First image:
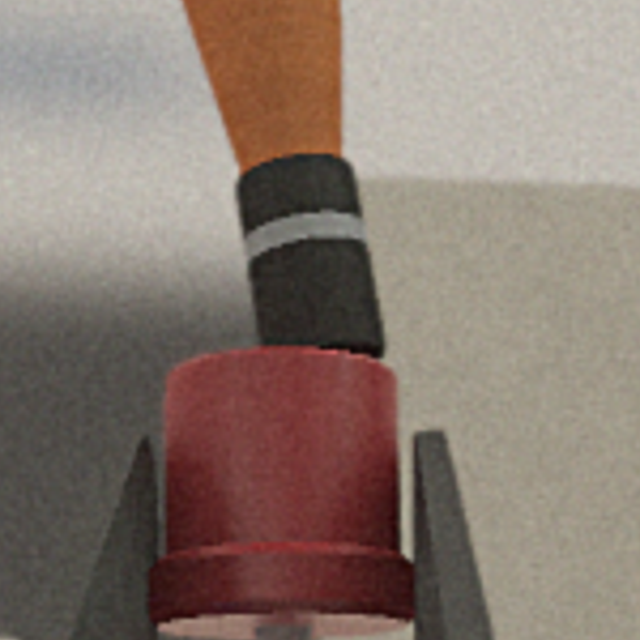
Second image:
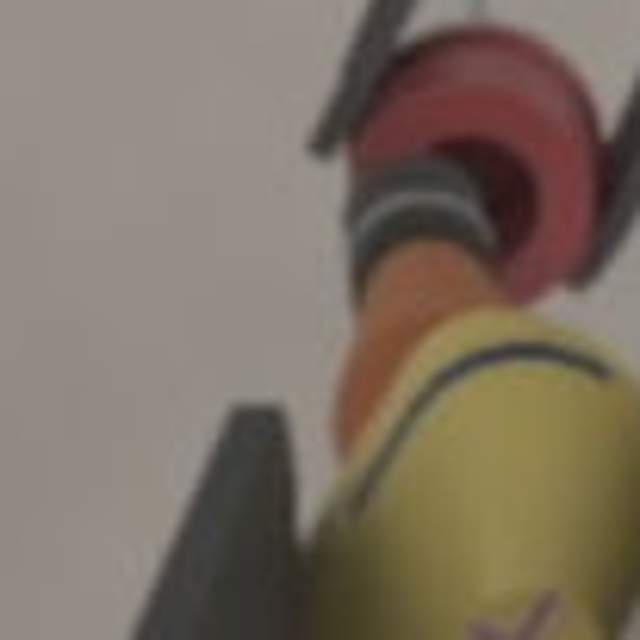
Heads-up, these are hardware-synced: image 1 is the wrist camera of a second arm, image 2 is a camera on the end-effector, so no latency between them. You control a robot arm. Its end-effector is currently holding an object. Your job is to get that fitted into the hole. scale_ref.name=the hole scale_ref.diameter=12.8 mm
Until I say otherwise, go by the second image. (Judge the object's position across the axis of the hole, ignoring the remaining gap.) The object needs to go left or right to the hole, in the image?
Right

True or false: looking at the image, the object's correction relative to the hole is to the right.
True

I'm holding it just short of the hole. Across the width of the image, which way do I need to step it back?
To the right.

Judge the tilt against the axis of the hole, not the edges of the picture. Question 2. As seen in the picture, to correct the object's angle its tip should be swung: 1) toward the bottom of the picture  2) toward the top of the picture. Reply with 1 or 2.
1

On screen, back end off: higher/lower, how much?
Lower, 6°

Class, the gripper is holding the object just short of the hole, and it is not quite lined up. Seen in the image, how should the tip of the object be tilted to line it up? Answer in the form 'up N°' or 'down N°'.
down 6°

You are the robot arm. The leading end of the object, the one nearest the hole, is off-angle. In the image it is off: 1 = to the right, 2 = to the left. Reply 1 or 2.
2

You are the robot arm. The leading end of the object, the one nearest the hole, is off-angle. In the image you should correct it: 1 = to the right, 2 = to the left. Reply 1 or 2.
1
